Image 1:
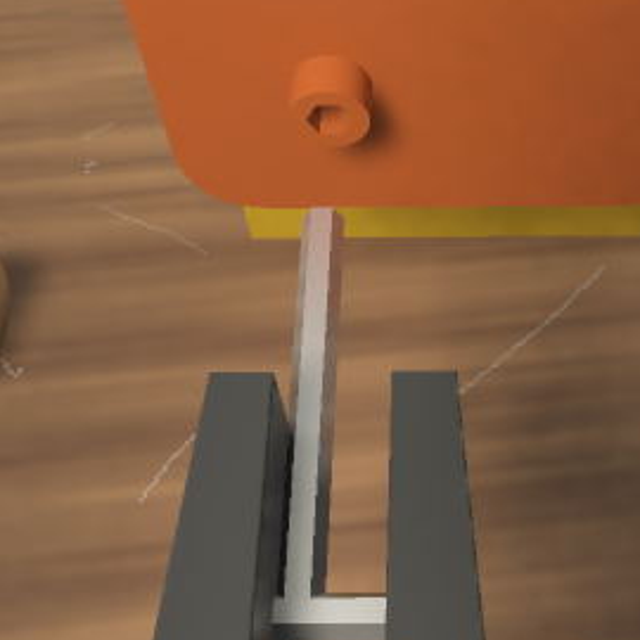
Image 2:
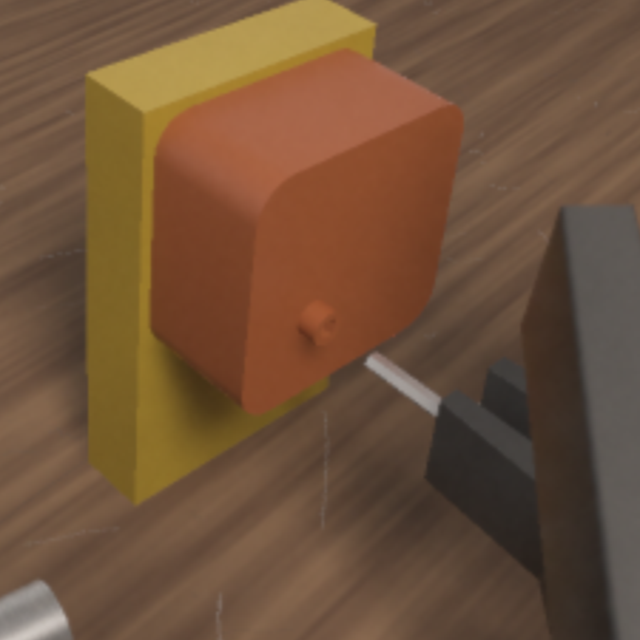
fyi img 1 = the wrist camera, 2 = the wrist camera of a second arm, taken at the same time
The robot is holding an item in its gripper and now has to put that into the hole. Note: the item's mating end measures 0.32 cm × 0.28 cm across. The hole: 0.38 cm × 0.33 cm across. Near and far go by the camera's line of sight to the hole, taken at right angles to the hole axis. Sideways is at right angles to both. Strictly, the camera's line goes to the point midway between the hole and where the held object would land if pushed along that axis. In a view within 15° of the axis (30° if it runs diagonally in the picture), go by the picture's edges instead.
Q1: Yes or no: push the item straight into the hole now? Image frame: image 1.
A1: Yes. It's lined up and straight, so push it straight in.
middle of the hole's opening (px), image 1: (329, 120)
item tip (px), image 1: (323, 216)
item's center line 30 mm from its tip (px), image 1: (299, 600)
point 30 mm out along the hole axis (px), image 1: (307, 459)
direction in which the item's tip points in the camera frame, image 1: [0.00, -0.87, 0.50]
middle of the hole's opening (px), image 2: (328, 329)
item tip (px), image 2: (371, 359)
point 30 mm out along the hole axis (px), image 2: (468, 430)
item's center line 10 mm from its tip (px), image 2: (417, 393)
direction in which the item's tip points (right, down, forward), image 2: [-0.70, -0.46, 0.55]
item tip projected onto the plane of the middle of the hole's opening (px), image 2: (328, 328)
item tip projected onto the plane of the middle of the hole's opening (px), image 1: (329, 119)
